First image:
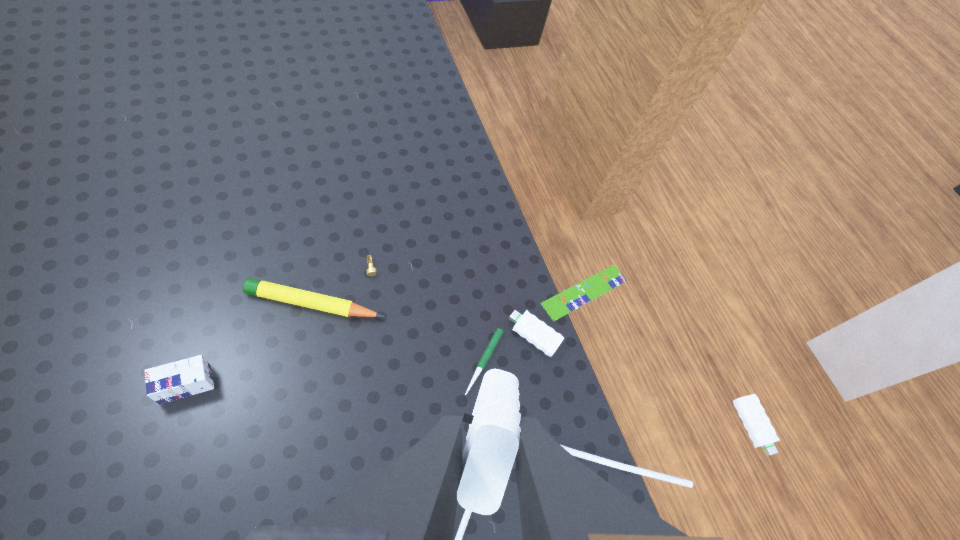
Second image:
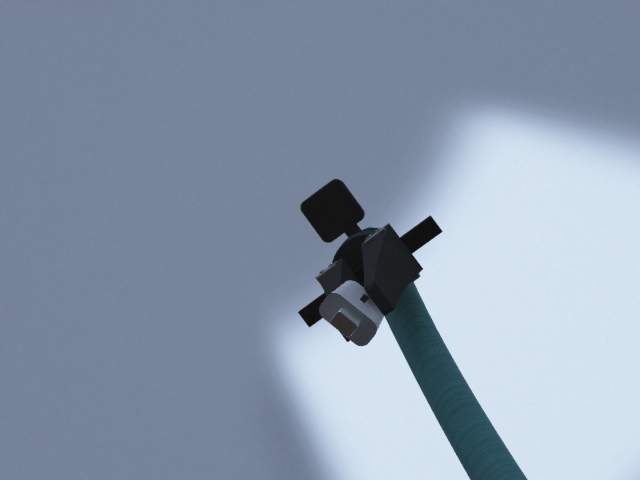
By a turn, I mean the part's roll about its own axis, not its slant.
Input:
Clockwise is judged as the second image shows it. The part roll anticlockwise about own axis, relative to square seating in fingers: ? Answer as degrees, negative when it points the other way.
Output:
+16

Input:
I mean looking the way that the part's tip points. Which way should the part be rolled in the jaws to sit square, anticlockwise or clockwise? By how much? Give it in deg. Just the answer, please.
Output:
anticlockwise, 16°

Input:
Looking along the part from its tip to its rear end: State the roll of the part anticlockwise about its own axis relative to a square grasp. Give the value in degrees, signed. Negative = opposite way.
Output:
+16

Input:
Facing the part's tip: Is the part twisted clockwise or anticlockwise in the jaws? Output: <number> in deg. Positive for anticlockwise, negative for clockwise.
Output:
+16
